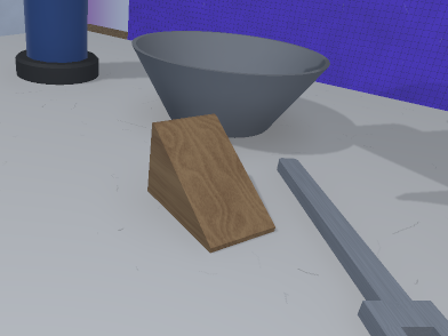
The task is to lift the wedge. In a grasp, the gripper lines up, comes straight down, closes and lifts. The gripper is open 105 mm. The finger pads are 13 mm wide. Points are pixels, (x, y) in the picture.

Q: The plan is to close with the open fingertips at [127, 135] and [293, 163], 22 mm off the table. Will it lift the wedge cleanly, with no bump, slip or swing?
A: No.
